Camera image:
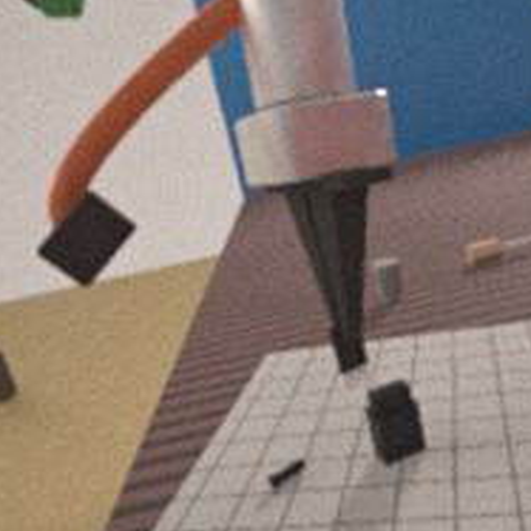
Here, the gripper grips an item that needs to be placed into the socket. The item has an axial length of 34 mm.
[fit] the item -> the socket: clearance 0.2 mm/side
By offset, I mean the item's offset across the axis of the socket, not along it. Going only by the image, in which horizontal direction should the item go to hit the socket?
Rightward
